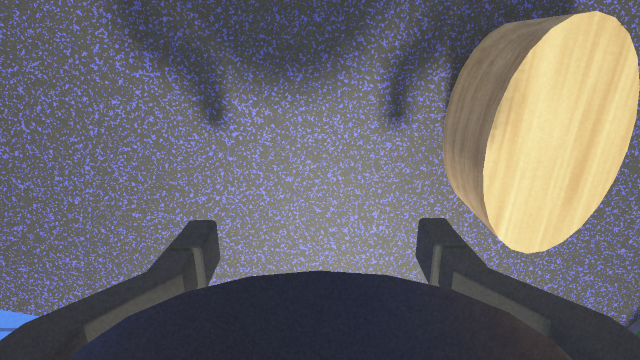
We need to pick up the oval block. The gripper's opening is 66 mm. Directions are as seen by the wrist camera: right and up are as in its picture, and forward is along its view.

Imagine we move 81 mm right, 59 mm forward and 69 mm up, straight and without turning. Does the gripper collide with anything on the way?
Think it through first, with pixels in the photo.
Path of the gripper's tip: [317, 239] to [481, 80]
Height above the table: 57 mm to -21 mm
After 24 mm, a finger hits the oval block at [484, 184].
Answer: Yes

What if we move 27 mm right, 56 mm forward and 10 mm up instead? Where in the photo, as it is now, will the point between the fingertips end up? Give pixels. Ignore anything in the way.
[374, 200]

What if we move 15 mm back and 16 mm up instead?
[317, 192]
